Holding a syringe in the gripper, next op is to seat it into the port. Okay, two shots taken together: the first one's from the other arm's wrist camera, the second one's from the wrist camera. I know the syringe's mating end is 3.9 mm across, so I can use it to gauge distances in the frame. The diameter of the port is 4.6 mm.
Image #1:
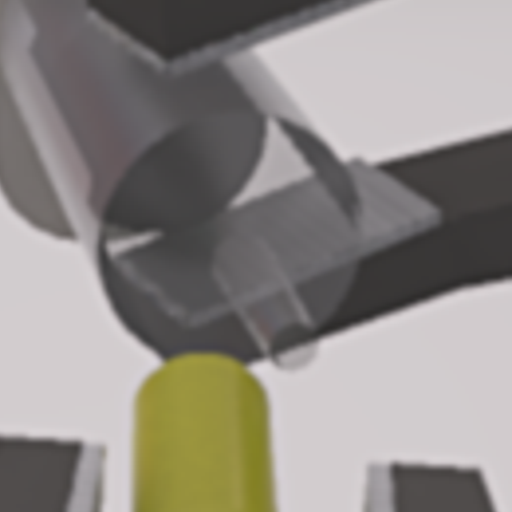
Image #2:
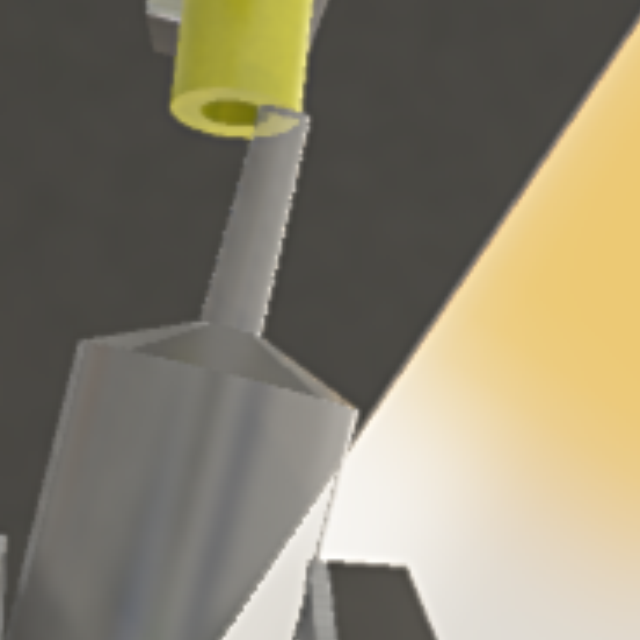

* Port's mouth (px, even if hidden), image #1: (201, 412)
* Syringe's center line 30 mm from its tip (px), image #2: (164, 585)
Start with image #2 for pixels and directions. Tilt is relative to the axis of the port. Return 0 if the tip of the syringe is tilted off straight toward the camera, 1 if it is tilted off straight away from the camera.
0
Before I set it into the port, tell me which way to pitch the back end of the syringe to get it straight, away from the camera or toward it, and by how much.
Toward the camera by 12°
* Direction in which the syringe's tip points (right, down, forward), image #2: [0.24, -0.97, -0.10]
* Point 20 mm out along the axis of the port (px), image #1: (195, 240)
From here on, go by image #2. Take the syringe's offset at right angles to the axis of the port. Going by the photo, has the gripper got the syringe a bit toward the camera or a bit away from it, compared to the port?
A bit toward the camera, 6 mm.
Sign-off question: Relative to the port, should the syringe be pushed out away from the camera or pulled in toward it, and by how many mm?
Out away from the camera, 6 mm
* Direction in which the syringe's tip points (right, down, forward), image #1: [0.18, 0.50, -0.85]
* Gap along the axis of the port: 2 mm
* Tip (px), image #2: (285, 112)
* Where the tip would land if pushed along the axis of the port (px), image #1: (295, 364)
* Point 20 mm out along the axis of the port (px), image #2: (200, 416)
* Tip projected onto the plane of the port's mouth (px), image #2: (288, 84)
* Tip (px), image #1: (294, 347)
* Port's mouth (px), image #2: (234, 113)
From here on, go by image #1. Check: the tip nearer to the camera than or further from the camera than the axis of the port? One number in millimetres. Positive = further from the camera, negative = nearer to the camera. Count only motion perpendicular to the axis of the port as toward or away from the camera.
-3
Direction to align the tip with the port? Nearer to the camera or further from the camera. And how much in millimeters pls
Further, 3 mm
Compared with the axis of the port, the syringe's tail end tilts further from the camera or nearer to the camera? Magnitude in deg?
Further, 8 degrees
